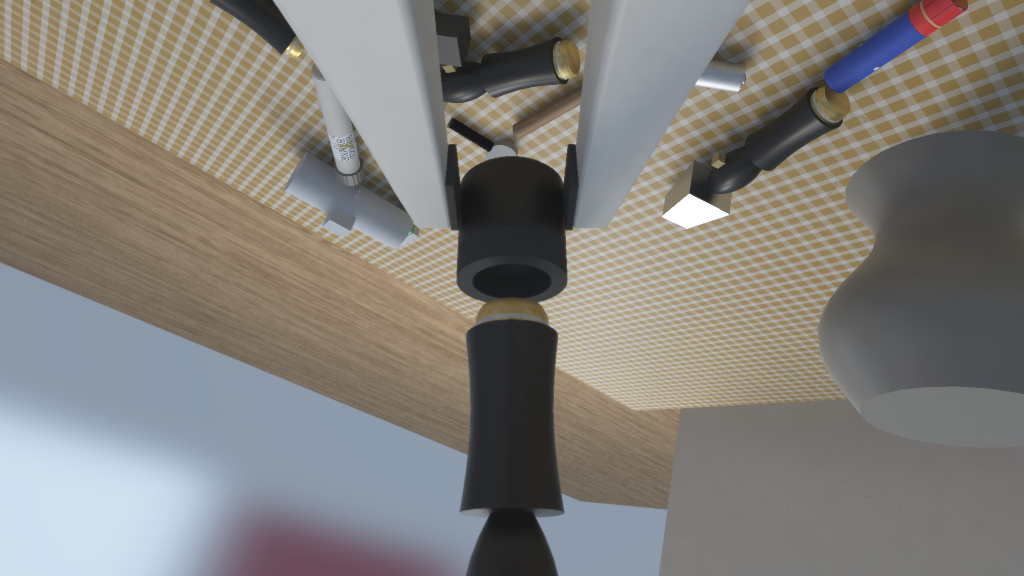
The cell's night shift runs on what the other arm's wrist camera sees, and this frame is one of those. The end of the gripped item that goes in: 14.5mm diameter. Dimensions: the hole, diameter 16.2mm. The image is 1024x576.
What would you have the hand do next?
It's lined up and straight, so guide it straight in.
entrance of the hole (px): (511, 282)
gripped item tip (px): (512, 310)
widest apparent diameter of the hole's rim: 79 px
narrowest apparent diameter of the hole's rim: 35 px
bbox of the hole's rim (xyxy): [472, 263, 551, 298]
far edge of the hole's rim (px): (512, 299)
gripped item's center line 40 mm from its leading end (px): (512, 525)
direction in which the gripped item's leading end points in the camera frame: [0.00, -0.90, 0.44]

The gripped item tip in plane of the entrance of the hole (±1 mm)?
no
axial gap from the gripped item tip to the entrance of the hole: 6.3 mm
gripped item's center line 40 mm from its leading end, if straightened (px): (512, 525)
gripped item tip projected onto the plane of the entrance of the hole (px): (512, 282)
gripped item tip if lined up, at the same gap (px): (511, 310)
